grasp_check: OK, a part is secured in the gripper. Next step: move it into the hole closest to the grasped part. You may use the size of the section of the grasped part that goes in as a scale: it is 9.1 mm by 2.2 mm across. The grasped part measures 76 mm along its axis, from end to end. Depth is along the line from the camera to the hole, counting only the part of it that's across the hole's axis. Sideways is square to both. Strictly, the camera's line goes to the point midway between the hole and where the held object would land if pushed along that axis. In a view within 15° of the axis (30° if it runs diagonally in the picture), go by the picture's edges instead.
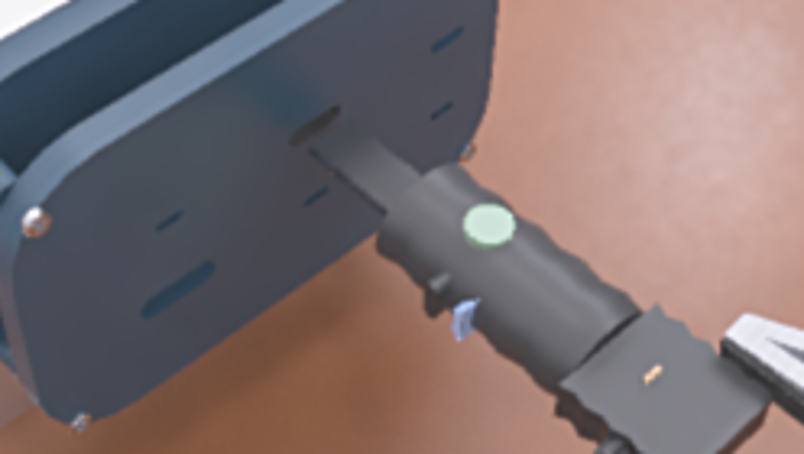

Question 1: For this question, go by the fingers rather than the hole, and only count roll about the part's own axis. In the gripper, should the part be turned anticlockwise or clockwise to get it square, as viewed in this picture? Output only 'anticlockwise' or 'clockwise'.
anticlockwise

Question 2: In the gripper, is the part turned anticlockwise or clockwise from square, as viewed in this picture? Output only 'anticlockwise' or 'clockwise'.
clockwise
